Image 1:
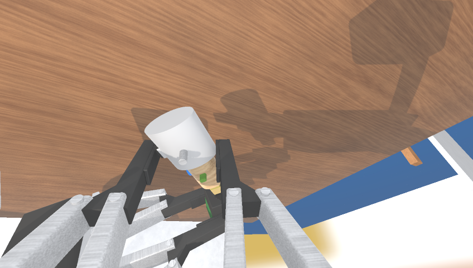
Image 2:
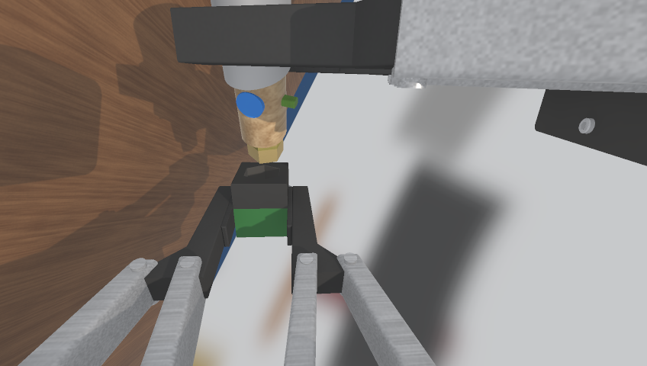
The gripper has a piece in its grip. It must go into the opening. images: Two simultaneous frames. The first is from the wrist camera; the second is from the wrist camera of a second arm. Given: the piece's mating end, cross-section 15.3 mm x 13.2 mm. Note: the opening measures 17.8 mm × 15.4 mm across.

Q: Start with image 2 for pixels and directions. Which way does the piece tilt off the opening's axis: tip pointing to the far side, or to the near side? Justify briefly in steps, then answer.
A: If it were straight, the piece would be seen about 71° from end-on
It's seen about 49° from end-on
Its rear end leans 71 - 49 = 22° to the near side, so its tip points to the far side
Answer: Far side
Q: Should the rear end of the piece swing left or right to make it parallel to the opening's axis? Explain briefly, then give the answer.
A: Tip at (266, 153)
50 mm back along its center line: (256, 30)
If it were straight, that would be at (260, 22)
The difference has a component of 4.4 px left
At about 3.05 px/mm, that's 4.4 / 3.05 = 1.4 mm
Its rear end leans asin(1.4 / 50) = 2° that way, so its tip points right
Answer: Right
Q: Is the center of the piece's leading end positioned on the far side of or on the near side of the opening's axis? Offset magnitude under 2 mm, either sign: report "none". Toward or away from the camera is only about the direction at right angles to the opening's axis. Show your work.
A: Image 2: tip at (266, 153), opening at (262, 172)
Image 1: tip at (218, 186), opening at (222, 191)
Let g be the gap along the axis, d the offset away from image 2's camera, and s the offset to the right in image 2
s ≈ 2.2 mm
In image 2 it looks 8.3 mm out along the axis: 0.92 g + 0.39 d = 8.3
In image 1 it looks -2.8 mm across the axis (right is positive): 0.91 d + 0.41 s = -2.8
Solving: g = 10.7 mm, d = -4.1 mm
Answer: Near side
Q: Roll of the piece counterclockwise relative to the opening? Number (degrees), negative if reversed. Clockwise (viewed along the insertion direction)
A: -17
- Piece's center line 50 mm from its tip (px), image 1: (187, 145)
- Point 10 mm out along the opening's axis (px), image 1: (221, 183)
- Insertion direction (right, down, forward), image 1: [0.01, 0.85, 0.53]
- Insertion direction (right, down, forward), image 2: [-0.04, 0.90, 0.43]
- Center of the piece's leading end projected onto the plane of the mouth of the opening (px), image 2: (267, 175)
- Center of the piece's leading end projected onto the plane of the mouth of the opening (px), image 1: (219, 195)
